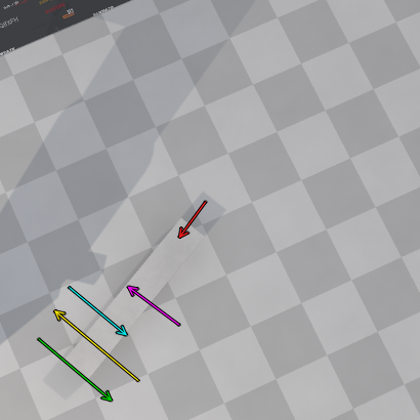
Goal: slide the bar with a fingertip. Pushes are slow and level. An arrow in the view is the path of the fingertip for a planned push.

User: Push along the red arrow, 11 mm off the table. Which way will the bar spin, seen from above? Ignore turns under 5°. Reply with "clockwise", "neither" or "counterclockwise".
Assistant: neither
